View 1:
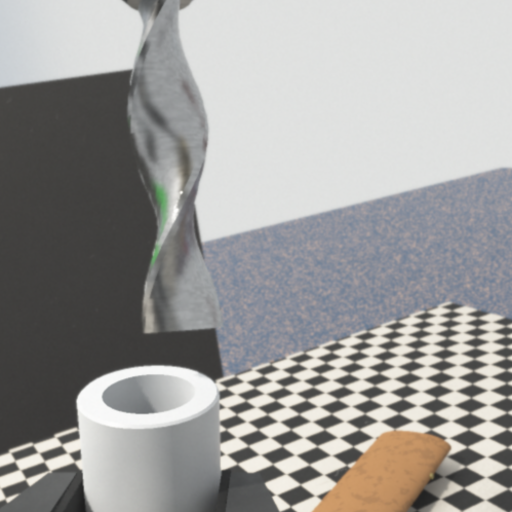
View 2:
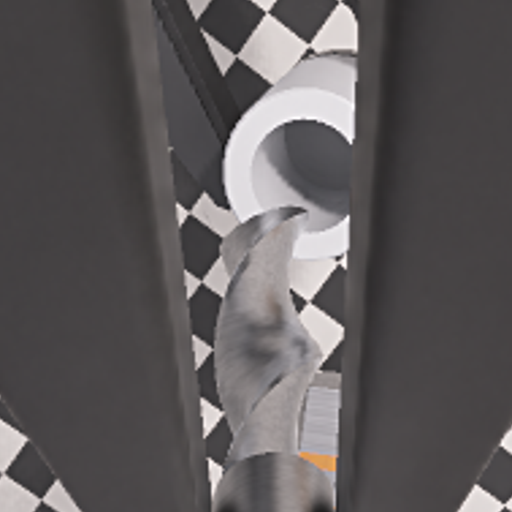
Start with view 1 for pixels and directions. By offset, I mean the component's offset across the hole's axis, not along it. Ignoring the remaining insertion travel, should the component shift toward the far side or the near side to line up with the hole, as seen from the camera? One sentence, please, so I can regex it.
It should shift toward the near side.

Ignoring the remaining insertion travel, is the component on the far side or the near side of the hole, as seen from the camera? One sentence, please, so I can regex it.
It is on the far side.

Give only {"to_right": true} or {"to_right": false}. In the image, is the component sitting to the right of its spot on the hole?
{"to_right": true}

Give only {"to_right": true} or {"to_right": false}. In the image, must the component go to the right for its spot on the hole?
{"to_right": false}

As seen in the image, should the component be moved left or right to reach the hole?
Left

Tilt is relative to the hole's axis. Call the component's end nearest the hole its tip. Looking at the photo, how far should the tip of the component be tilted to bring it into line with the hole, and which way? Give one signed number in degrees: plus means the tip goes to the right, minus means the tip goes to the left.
-2°

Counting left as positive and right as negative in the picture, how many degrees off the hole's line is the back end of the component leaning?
2°

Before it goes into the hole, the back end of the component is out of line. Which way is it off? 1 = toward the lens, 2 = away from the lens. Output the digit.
2

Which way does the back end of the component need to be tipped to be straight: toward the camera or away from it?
The back end needs to be tipped toward the camera.

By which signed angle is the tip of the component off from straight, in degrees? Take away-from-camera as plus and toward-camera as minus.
-20°
